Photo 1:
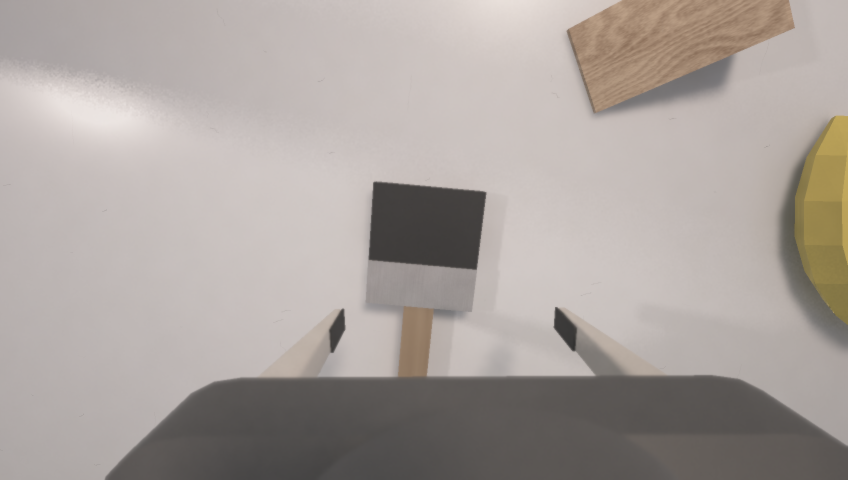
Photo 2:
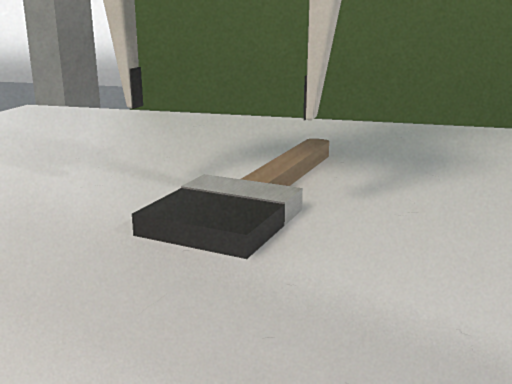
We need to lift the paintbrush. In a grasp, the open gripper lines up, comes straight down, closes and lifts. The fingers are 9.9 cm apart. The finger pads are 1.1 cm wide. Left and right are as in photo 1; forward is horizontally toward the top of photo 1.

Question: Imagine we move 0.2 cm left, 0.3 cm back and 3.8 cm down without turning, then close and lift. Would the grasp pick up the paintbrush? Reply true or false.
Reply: false

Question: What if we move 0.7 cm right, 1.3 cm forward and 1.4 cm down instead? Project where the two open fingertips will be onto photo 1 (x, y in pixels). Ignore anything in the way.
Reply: (363, 284) and (558, 282)

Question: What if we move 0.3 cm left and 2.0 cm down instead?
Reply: (348, 303) and (536, 302)

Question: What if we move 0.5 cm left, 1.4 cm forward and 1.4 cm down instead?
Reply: (340, 280) and (536, 279)

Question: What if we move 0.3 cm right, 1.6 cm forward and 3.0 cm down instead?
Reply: (362, 270) and (542, 268)

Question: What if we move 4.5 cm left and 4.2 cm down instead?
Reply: (285, 289) and (452, 288)

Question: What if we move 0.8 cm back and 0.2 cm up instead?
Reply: (344, 335) and (554, 334)
